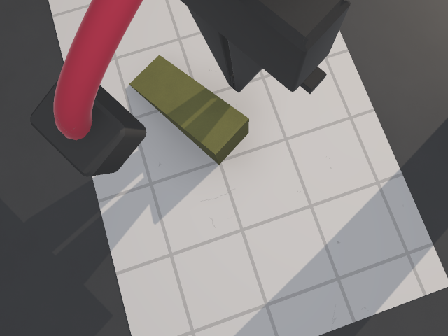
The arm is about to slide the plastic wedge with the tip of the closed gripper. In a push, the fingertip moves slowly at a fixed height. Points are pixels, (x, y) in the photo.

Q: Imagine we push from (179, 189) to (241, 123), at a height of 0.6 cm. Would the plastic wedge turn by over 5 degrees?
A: Yes
